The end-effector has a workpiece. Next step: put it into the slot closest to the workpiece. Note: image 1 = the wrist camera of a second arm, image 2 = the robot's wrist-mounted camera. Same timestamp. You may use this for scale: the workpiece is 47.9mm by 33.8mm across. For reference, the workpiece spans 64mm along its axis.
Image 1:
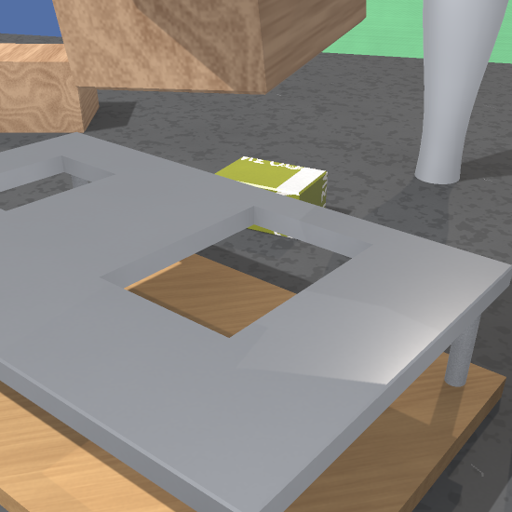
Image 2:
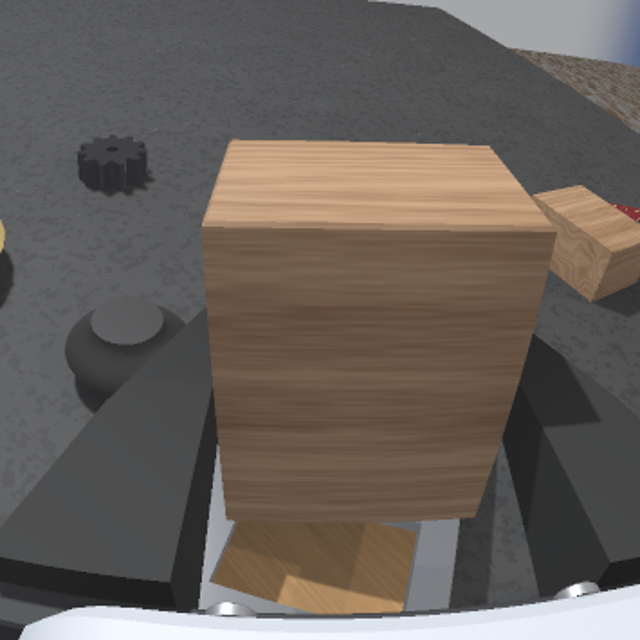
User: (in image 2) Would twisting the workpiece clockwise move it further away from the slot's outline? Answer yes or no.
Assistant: No

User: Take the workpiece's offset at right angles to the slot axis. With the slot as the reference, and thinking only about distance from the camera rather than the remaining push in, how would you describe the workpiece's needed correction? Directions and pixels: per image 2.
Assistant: Closer to the camera

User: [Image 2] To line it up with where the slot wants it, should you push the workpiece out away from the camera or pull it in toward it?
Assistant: Pull in

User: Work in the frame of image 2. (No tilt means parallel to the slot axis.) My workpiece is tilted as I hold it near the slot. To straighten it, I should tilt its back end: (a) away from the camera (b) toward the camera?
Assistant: b

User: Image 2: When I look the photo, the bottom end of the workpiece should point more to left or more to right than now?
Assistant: left

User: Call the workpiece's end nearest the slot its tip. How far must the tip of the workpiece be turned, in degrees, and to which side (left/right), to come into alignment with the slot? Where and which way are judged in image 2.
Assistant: 6.2 degrees, left
